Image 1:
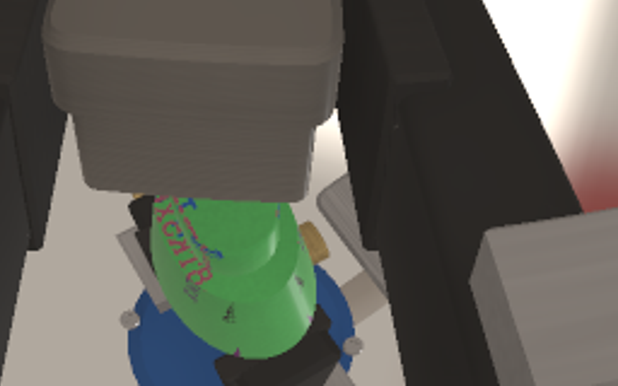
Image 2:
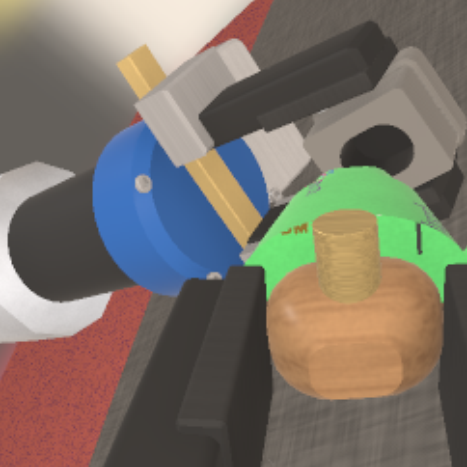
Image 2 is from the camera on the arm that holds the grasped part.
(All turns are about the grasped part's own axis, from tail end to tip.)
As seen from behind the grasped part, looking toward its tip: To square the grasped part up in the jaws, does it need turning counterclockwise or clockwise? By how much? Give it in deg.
4° clockwise
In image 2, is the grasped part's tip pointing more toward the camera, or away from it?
Away
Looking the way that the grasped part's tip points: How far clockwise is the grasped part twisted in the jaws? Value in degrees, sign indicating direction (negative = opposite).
-4
